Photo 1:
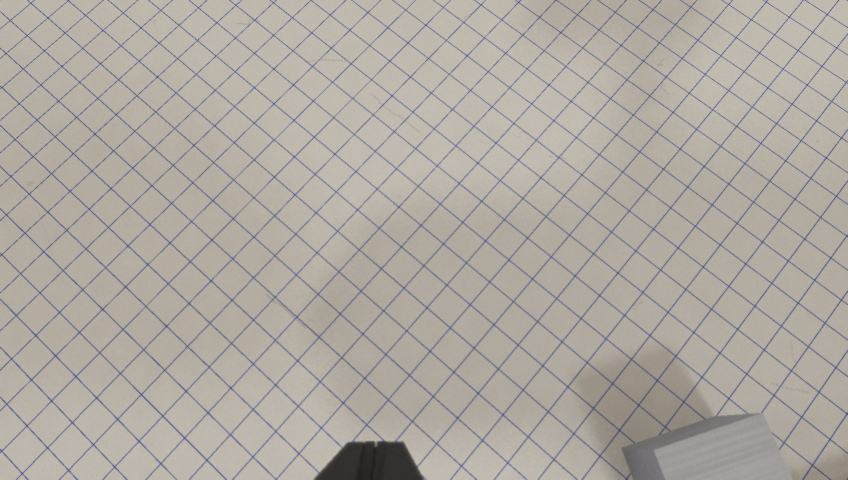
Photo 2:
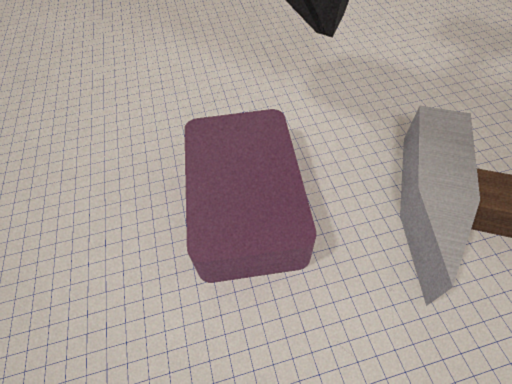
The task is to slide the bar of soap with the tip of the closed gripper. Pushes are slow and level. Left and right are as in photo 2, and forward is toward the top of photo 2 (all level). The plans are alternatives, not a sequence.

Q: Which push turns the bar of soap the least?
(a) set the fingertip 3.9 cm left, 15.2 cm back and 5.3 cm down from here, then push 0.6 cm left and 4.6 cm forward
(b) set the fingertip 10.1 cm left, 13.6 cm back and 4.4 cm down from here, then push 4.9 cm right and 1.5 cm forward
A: (a)

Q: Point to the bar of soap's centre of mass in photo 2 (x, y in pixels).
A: (244, 188)

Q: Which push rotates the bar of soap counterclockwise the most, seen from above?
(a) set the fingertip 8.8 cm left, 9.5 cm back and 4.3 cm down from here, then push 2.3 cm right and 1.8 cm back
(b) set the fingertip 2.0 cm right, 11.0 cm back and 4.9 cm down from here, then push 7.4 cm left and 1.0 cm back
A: (a)
